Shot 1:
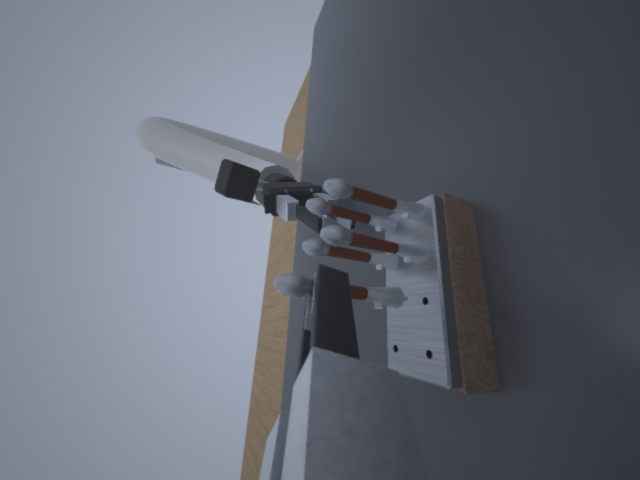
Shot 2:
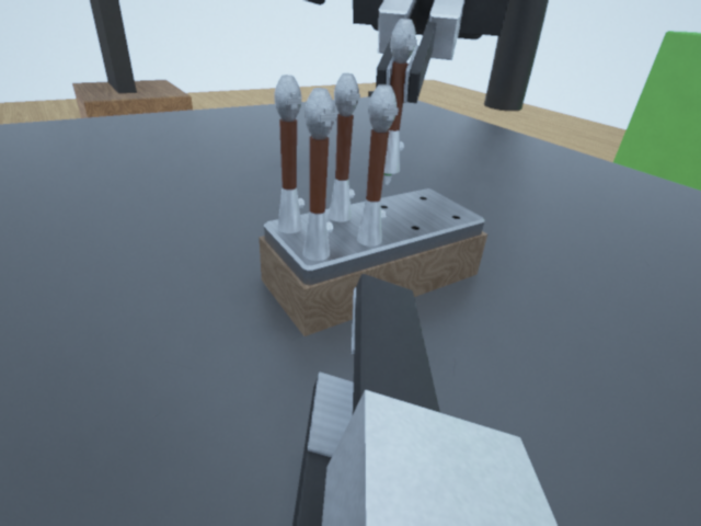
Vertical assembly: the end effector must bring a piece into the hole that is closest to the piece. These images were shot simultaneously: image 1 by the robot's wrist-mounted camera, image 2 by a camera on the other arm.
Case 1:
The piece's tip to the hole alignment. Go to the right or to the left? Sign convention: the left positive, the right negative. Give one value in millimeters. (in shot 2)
0.0
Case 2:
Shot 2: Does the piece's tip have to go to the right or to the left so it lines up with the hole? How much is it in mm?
0.0 mm
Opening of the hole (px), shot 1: (425, 301)
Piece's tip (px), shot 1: (407, 298)
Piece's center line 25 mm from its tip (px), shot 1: (368, 294)
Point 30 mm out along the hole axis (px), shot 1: (381, 295)
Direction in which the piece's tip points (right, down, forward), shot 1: [0.90, 0.19, 0.38]
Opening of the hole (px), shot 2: (383, 207)
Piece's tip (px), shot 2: (386, 183)
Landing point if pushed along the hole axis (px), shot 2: (384, 207)
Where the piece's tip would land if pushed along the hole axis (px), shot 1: (425, 301)
